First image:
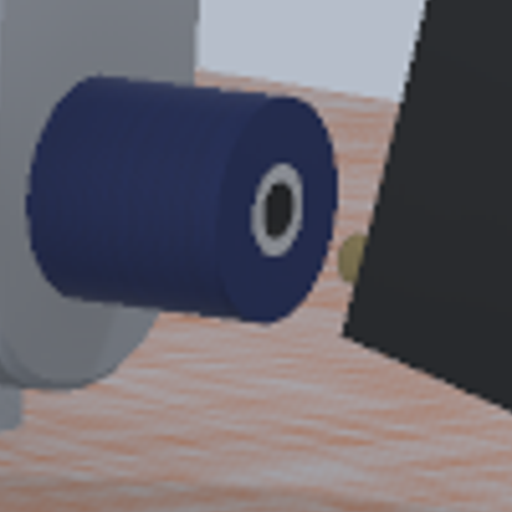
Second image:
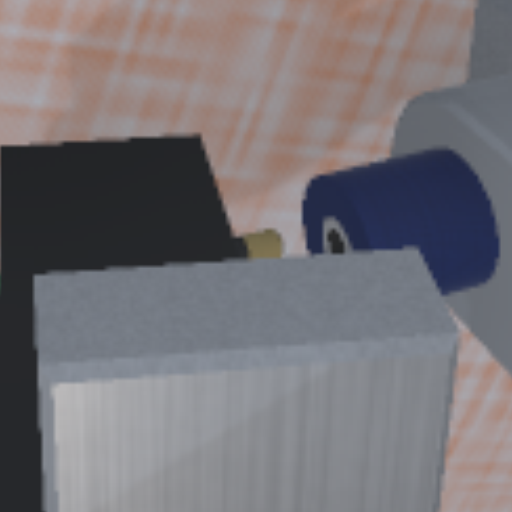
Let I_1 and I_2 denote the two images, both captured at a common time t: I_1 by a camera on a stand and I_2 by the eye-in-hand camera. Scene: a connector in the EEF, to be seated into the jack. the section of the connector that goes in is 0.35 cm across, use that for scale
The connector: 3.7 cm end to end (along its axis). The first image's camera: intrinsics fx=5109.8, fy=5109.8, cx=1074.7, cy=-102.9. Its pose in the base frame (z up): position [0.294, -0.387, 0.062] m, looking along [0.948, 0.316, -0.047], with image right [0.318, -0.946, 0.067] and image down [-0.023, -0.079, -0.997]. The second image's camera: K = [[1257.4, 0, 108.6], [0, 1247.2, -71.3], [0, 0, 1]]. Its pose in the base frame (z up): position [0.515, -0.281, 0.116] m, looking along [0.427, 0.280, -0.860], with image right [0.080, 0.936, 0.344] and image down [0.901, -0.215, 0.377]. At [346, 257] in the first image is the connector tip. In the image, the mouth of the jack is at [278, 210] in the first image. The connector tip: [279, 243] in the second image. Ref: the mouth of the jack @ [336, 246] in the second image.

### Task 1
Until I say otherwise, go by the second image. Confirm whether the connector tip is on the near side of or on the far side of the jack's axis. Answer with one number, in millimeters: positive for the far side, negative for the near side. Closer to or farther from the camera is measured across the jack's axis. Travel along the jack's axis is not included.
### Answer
2
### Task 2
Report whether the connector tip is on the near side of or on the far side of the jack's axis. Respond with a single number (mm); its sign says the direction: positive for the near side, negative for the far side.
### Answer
-2
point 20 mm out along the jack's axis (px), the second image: [165, 290]
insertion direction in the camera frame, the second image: [0.94, -0.15, 0.31]
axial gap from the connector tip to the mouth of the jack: 6 mm
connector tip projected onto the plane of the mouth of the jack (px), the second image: [324, 231]
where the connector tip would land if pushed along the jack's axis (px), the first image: [275, 249]
